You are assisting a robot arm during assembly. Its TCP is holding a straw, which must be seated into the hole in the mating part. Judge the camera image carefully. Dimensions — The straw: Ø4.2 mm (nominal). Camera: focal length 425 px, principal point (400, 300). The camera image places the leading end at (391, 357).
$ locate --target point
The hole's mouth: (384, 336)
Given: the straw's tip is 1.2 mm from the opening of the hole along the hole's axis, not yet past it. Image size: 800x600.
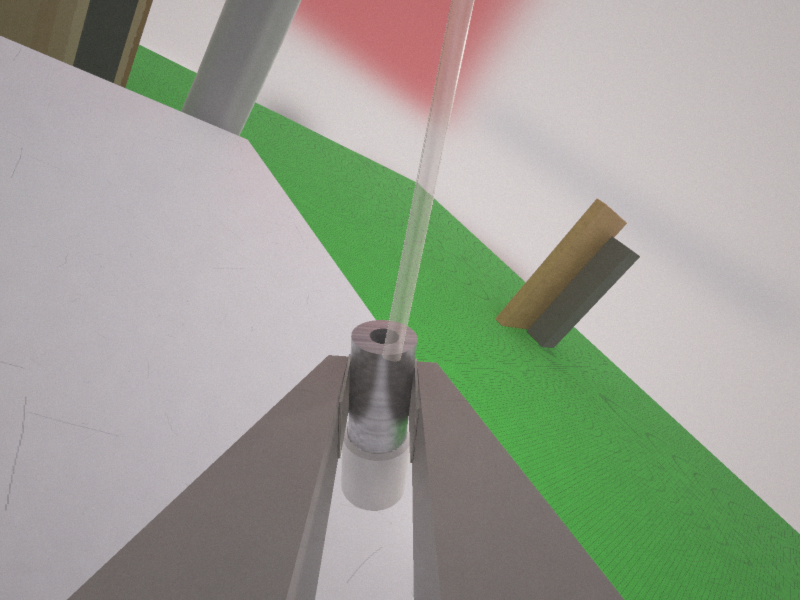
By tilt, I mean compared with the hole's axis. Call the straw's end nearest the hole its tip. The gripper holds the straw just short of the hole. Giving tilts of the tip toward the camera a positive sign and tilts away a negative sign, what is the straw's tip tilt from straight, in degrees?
+11°
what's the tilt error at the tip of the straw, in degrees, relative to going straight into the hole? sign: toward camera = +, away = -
+11°
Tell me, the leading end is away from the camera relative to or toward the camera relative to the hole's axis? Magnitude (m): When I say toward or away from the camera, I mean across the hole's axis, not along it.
0.011 m toward
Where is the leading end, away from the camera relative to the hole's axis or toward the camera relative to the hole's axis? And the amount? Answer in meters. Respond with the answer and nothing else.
0.011 m toward
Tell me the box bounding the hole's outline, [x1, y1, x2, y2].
[369, 328, 399, 344]
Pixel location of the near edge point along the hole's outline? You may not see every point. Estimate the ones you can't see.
(383, 344)
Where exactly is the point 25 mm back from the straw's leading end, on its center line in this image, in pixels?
(413, 248)
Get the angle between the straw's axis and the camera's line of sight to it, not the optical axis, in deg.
67
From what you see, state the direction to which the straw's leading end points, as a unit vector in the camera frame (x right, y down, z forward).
[-0.19, 0.95, 0.26]
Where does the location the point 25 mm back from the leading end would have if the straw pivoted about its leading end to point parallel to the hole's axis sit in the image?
(400, 252)
